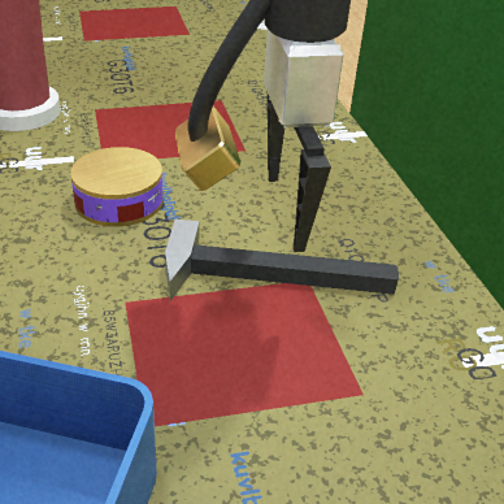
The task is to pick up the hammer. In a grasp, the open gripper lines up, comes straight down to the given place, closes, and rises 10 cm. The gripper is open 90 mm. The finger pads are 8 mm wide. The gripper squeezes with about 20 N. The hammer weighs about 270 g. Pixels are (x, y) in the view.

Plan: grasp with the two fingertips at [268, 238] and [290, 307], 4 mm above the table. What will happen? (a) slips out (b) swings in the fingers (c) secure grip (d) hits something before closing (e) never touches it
b
